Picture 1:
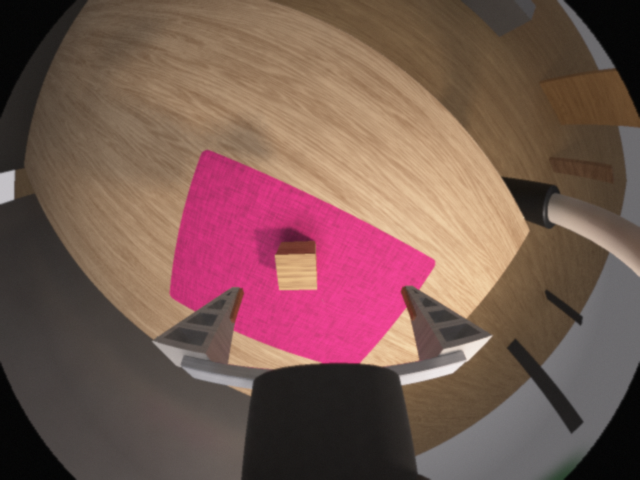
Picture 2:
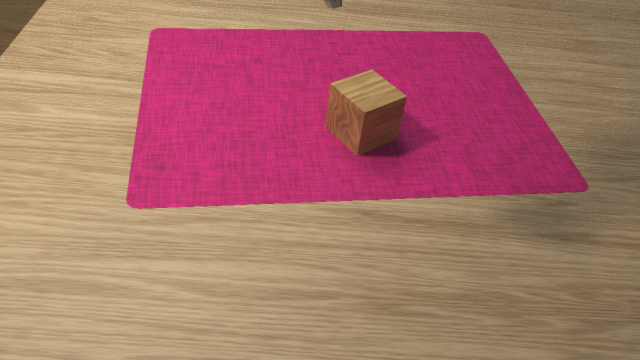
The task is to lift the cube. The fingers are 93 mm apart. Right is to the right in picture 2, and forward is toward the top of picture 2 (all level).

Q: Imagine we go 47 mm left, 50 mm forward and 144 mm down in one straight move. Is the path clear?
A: No.
